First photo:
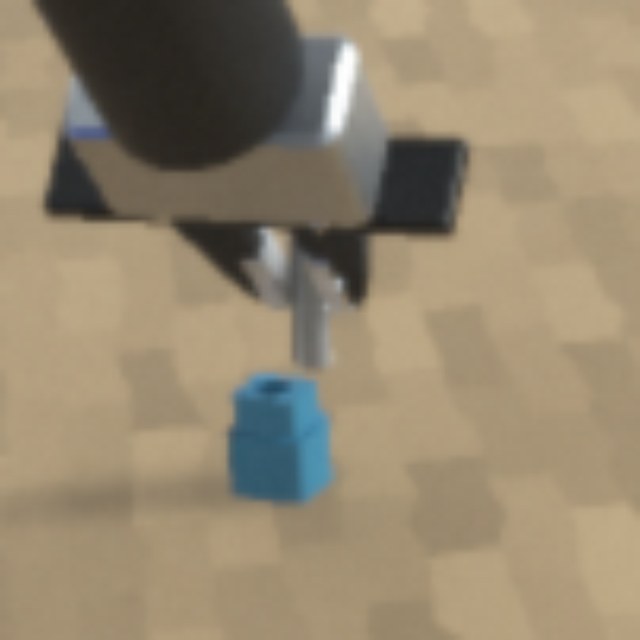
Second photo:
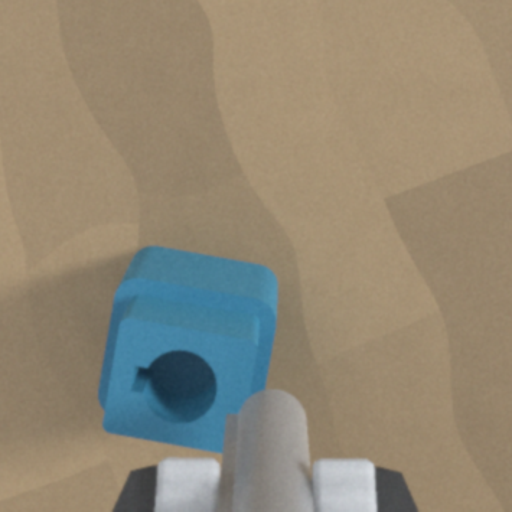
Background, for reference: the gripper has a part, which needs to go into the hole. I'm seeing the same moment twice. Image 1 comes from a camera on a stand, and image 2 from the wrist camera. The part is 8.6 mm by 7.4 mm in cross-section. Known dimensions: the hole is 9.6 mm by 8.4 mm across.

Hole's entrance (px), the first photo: [274, 387]
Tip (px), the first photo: [315, 364]
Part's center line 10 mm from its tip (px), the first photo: [313, 322]
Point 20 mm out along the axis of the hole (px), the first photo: [268, 304]
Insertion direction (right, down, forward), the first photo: [0.10, 0.84, 0.54]
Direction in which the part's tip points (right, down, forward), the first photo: [0.08, 0.84, 0.53]
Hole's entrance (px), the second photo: [179, 386]
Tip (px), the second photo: [271, 422]
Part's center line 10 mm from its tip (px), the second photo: [272, 461]
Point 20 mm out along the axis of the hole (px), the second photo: [160, 463]
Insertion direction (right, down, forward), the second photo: [0.02, -0.05, 1.00]
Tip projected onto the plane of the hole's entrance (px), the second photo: [272, 399]
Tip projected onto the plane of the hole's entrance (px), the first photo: [316, 391]
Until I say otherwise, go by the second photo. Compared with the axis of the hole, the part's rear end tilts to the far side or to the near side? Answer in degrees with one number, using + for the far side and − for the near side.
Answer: -1
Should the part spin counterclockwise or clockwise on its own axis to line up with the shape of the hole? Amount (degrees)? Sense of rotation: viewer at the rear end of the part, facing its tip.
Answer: 10 deg clockwise
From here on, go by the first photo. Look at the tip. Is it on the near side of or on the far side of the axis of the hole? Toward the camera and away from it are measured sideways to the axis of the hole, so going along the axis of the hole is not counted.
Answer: Near side
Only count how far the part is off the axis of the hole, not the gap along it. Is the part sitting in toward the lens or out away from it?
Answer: in
